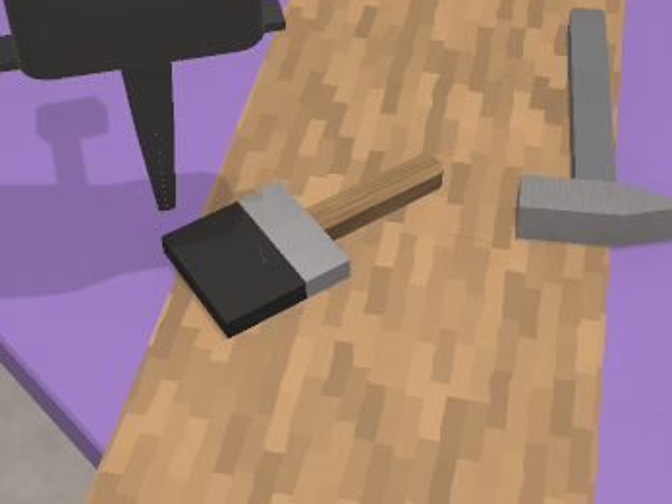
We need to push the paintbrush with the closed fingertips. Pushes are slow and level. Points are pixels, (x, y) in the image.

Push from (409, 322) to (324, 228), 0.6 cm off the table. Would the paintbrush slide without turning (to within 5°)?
No
